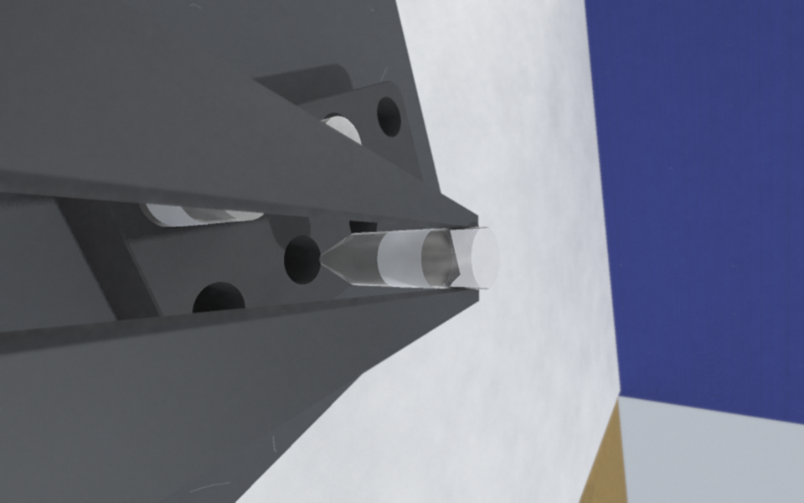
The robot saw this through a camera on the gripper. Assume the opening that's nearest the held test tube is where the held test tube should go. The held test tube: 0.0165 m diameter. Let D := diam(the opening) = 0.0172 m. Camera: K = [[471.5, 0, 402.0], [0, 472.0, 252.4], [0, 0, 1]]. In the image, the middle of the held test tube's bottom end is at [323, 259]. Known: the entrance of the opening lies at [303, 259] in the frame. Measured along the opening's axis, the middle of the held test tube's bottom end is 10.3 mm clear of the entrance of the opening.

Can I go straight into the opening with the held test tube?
Yes. It's lined up and straight, so slide it straight in.
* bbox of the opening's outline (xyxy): [283, 235, 321, 284]
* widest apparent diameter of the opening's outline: 49 px
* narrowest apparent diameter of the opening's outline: 37 px
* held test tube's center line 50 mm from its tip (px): [454, 258]
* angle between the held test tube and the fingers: 89.9 degrees
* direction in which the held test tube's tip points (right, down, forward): [-0.81, 0.01, 0.59]
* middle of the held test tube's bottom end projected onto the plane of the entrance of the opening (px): [302, 259]
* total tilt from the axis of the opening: 0.1 degrees
